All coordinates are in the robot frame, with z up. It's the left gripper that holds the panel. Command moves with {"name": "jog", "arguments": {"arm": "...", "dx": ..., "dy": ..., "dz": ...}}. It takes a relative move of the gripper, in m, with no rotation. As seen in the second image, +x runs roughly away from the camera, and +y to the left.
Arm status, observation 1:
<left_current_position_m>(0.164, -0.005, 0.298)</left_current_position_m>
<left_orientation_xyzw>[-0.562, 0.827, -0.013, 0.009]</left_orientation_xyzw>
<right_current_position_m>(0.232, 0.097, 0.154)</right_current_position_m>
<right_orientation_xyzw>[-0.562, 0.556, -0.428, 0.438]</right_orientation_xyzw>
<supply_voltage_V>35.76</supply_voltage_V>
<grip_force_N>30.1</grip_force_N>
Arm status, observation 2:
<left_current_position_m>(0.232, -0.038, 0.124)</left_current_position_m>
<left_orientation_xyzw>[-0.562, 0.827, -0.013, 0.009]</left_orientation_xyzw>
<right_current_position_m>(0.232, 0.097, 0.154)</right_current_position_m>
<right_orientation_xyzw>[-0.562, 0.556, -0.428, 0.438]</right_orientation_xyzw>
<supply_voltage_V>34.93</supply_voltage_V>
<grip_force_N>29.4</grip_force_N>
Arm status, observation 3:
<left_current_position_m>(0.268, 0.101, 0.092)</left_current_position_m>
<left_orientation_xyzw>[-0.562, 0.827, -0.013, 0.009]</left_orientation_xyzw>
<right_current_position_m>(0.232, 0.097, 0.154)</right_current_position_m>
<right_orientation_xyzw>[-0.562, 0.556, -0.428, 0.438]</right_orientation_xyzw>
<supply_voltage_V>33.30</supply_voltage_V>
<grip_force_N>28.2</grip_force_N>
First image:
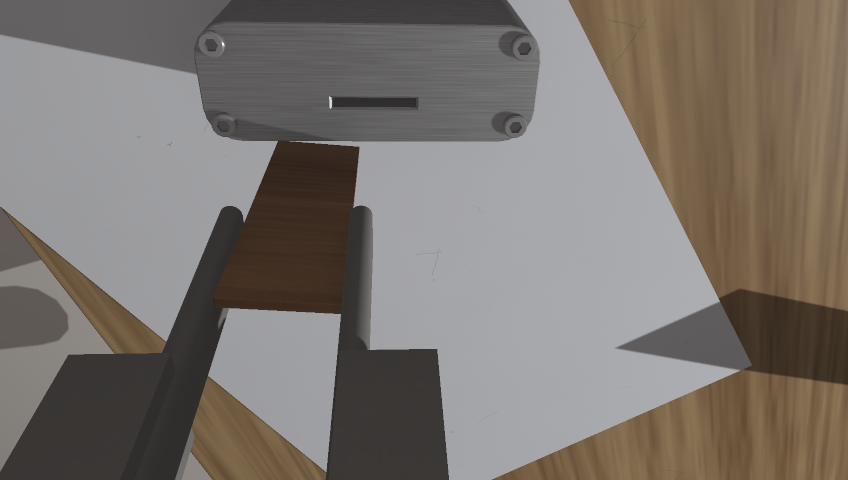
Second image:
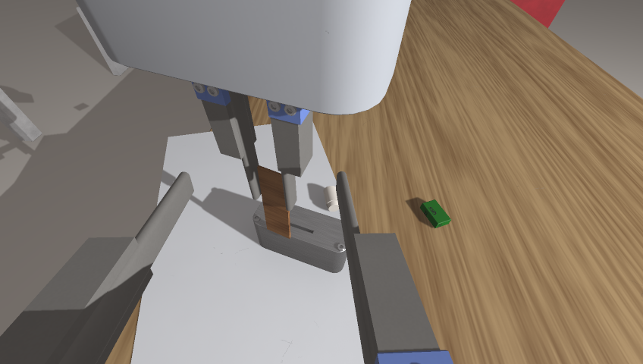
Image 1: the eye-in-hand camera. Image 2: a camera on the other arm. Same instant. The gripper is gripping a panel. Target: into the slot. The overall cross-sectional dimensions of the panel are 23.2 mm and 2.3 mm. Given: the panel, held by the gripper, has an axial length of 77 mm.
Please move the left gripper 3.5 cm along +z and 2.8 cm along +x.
{"name": "jog", "arguments": {"arm": "left", "dx": 0.028, "dy": 0.000, "dz": 0.035}}
